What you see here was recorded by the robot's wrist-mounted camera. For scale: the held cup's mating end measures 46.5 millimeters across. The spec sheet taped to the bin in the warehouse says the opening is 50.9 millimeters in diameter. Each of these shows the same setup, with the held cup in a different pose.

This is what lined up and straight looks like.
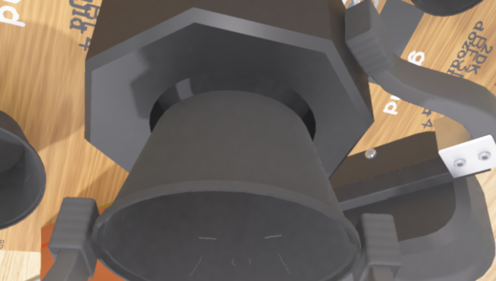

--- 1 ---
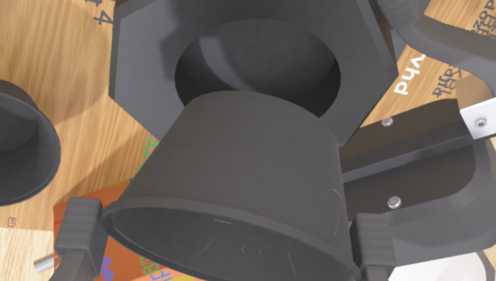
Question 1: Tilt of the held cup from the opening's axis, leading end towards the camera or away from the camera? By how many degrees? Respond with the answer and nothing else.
9° towards
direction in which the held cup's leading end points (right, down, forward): [0.24, -0.89, 0.39]

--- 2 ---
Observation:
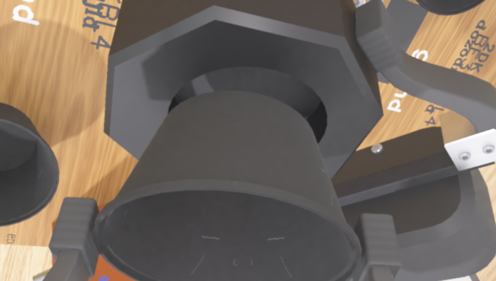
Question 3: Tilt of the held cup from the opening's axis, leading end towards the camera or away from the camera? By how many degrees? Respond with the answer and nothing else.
0°
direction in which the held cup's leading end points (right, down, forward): [0.09, -0.84, 0.54]

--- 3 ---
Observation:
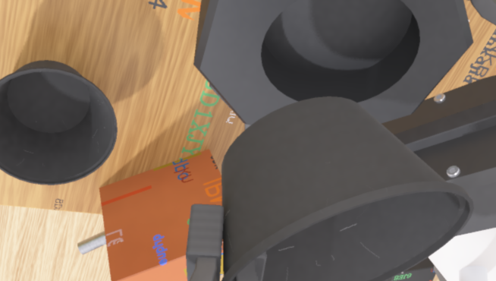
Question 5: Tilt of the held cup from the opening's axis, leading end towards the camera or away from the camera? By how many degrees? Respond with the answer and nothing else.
6° towards
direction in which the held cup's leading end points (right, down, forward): [-0.29, -0.82, 0.50]

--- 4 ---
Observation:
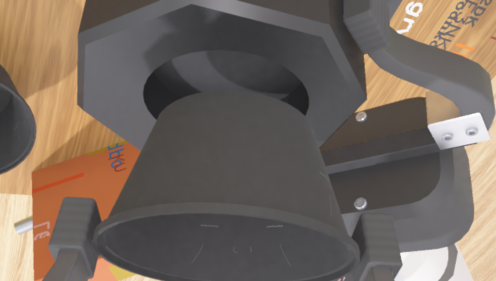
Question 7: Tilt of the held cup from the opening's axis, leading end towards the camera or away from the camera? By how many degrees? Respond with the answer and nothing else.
0°
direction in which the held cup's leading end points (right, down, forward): [0.06, -0.91, 0.42]

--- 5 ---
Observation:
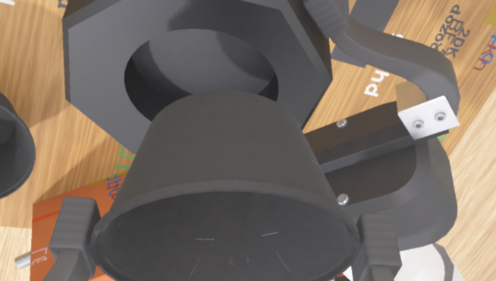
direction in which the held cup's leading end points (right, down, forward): [-0.02, -0.84, 0.54]

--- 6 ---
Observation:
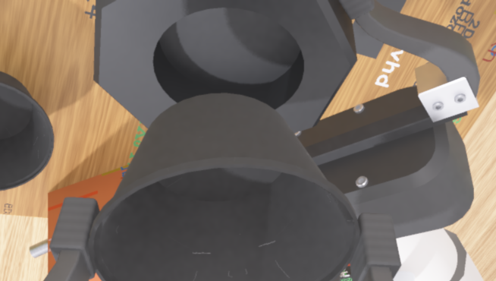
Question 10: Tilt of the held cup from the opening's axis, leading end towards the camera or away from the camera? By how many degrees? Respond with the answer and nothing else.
9° away
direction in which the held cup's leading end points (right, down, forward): [-0.07, -0.75, 0.66]

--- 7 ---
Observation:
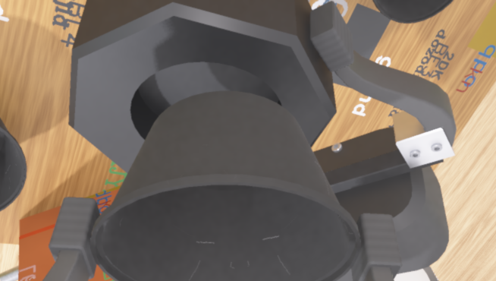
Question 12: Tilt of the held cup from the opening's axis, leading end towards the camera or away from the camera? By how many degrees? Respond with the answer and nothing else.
1° away
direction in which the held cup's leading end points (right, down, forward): [0.00, -0.82, 0.58]
